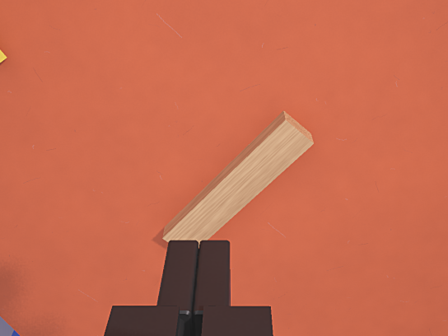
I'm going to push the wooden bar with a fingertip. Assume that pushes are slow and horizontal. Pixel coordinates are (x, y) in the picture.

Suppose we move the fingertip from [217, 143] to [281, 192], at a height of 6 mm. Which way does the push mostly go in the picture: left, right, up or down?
right

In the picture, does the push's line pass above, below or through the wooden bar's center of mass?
Above it

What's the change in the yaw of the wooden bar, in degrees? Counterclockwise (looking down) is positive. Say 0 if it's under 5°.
-45
